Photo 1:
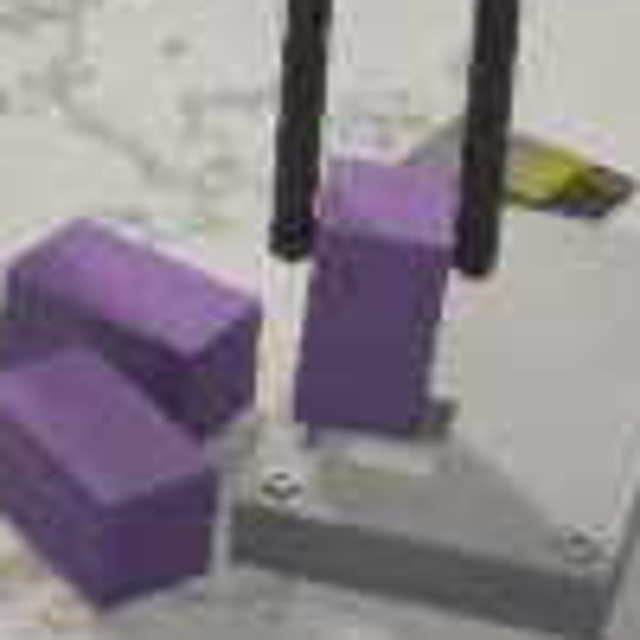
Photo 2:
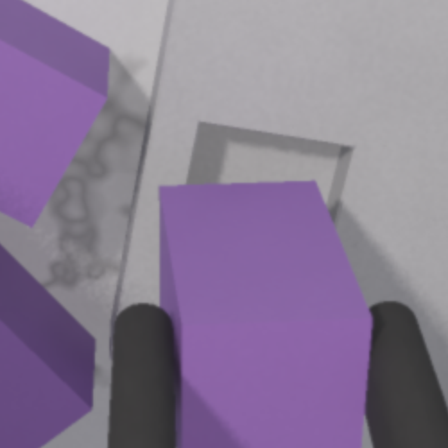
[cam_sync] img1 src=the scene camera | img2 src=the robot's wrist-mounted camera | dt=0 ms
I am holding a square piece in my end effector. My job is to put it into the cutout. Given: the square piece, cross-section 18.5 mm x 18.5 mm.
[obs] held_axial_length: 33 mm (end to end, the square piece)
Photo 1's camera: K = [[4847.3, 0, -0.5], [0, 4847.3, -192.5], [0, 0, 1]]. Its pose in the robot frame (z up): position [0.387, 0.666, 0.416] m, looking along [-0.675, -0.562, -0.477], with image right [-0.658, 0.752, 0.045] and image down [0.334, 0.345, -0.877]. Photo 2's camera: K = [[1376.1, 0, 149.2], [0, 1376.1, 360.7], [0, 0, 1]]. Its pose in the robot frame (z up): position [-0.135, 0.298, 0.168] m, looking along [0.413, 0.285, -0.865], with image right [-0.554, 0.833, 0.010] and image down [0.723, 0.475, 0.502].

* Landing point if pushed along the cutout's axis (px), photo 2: (232,230)
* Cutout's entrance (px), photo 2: (261,208)
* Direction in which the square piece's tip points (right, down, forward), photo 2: [-0.06, -0.51, 0.86]

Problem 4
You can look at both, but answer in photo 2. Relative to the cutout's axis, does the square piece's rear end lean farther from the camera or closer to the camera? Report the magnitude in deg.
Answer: 1° farther

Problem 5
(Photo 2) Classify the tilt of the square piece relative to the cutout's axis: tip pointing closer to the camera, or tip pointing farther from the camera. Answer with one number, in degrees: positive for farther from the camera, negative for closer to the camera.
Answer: -1
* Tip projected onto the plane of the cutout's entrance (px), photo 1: (354,434)
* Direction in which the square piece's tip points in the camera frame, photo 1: [-0.09, 0.87, 0.49]
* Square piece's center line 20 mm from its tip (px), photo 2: (256,335)

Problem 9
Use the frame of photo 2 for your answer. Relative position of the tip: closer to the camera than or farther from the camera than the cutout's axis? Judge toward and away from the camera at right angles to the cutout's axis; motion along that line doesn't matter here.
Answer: Farther

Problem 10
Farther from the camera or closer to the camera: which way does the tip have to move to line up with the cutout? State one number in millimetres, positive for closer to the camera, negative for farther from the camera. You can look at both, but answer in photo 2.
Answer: +2.3
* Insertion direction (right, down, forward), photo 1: [-0.05, 0.88, 0.48]

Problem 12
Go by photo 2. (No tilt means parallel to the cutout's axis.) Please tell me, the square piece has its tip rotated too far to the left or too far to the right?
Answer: Too far to the left.
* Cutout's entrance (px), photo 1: (380,424)
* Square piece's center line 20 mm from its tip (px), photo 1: (376,279)
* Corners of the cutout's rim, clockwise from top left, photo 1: (331,374), (459,402), (430,476), (299,447)
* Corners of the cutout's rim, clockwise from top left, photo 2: (200,124), (354,149), (318,287), (172,264)

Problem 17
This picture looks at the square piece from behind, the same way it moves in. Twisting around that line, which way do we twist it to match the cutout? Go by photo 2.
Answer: Clockwise.
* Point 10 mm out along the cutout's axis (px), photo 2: (268,242)
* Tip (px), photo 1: (358,395)
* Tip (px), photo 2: (235,253)
